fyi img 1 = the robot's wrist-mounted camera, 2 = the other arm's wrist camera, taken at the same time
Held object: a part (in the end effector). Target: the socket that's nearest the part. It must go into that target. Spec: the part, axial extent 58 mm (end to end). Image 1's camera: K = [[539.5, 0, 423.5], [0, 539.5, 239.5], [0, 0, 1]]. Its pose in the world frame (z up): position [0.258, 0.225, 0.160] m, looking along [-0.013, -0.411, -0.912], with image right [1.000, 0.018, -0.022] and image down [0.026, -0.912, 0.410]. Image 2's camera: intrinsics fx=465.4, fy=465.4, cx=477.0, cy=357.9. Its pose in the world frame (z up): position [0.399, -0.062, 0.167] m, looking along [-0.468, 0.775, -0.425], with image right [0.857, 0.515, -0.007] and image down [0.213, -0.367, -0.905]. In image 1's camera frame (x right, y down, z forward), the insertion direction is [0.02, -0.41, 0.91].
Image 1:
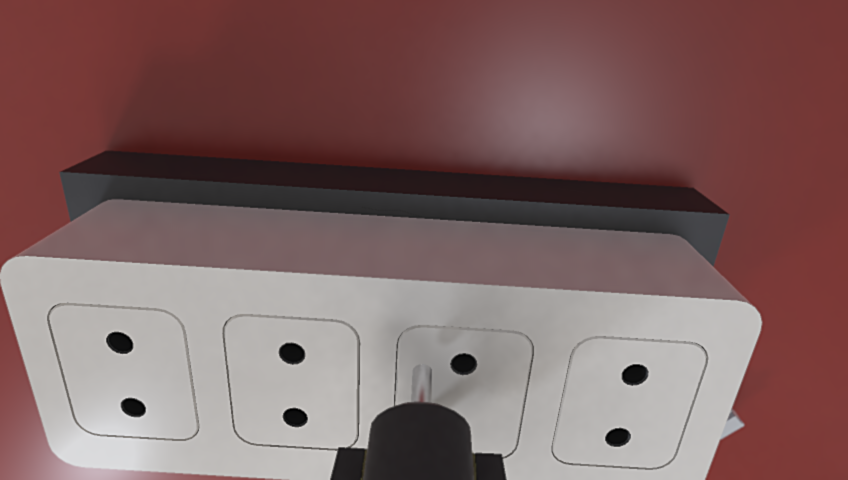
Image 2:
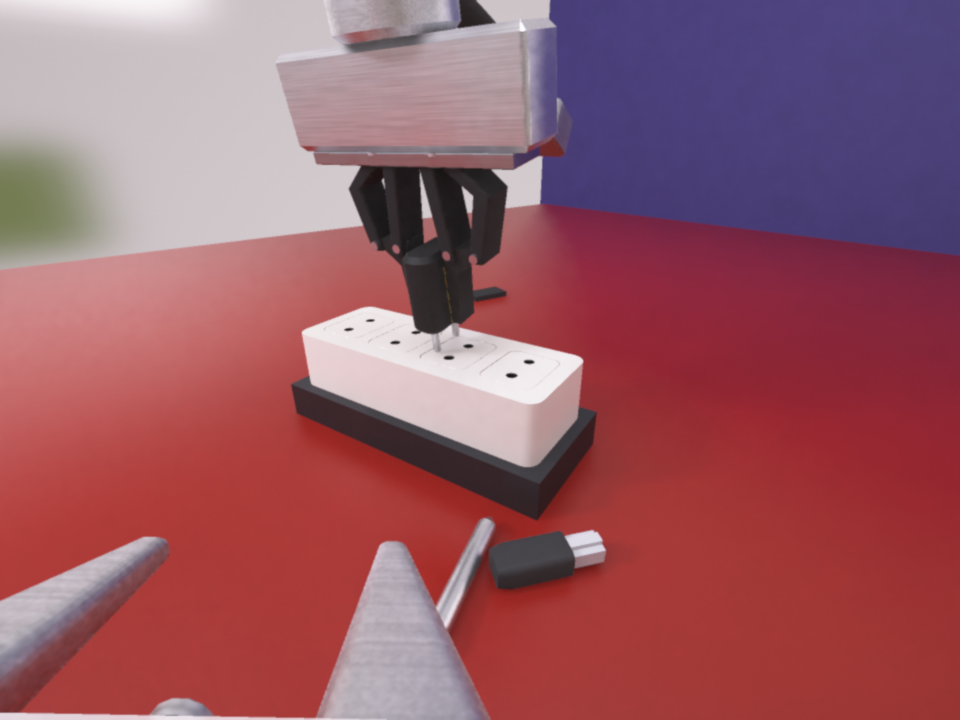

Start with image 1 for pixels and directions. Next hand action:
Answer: Swing the part's back end 9.0 degrees toward the viewer, pivoting on its tip. Shift the part 9.1 mm to the right and 2.1 mm away from the viewer. Then push it straight in.
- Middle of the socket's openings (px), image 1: (460, 396)
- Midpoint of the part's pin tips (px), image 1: (421, 398)
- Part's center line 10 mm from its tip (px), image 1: (420, 435)
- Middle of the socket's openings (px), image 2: (459, 351)
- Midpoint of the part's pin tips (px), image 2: (447, 342)
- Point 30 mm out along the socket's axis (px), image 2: (457, 301)
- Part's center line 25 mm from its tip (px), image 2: (441, 303)
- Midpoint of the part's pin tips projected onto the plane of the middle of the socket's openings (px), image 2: (447, 347)
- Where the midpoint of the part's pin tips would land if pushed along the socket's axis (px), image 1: (421, 389)

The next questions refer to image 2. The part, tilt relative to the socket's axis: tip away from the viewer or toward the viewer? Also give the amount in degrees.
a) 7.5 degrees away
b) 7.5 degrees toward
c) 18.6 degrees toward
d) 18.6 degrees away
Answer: a

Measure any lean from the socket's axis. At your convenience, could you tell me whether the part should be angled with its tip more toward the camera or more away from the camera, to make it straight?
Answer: Toward
